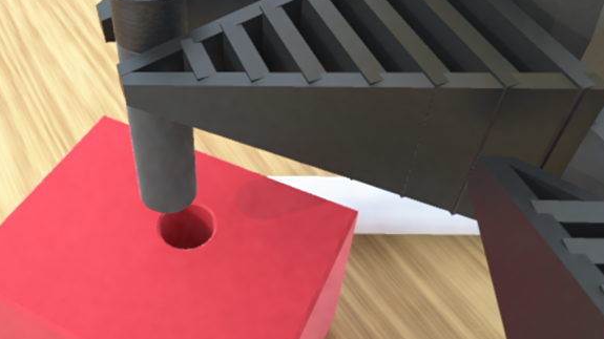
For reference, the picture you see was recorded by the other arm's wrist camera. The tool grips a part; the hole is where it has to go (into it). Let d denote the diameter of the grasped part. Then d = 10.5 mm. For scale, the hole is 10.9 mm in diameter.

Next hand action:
Tilt the part's top 2.1° nearer to the camera, pivoting on its lower end. Move the part 2.7 mm to the right and 0.5 mm nearer to the camera. Then push it straight in.

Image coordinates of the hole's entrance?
[187, 224]

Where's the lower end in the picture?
[168, 192]

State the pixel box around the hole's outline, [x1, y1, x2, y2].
[159, 202, 214, 248]

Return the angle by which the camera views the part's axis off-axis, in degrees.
41.5

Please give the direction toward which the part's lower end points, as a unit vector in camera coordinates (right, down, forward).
[-0.01, 0.72, 0.70]

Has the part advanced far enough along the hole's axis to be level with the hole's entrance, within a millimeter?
no

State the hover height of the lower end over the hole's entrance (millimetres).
9.9

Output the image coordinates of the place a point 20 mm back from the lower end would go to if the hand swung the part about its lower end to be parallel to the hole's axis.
[158, 114]

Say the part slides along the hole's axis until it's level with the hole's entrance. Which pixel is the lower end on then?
[173, 224]
